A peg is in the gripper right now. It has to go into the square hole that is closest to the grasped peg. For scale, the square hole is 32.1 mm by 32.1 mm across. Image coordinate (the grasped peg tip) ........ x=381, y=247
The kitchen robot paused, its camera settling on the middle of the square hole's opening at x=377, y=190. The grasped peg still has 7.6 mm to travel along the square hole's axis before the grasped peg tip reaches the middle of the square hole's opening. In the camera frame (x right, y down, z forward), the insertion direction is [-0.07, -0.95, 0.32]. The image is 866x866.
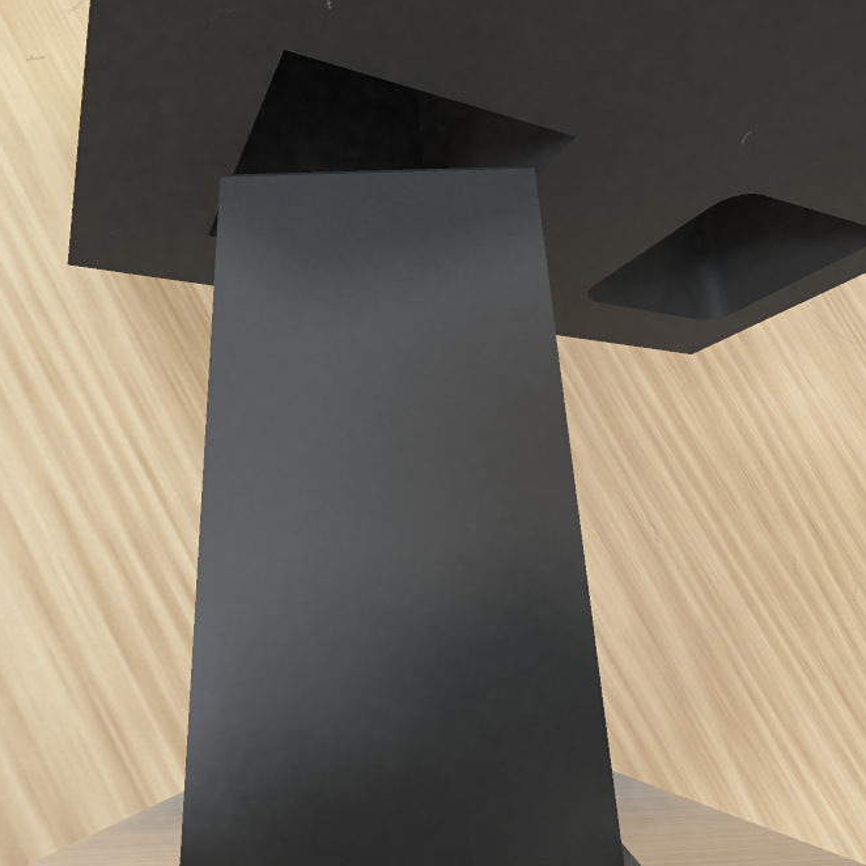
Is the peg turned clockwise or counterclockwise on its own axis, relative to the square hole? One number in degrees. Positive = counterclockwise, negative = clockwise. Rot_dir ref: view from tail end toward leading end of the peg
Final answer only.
+25
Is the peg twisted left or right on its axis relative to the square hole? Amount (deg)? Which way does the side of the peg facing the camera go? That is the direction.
25° left
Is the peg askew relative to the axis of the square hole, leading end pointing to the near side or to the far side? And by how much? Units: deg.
2° to the far side
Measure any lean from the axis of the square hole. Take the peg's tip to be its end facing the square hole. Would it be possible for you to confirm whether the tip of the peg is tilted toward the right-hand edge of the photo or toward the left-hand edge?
It is tilted toward the right-hand edge.
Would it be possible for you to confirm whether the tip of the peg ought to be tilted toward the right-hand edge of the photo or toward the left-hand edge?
It ought to be tilted toward the left-hand edge.
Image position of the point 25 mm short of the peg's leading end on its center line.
x=388, y=463
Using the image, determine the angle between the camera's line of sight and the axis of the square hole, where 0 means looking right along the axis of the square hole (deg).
55
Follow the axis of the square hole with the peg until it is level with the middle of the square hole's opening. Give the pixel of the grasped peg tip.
x=376, y=189
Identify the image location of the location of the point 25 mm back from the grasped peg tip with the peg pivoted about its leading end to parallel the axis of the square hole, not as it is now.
x=396, y=465
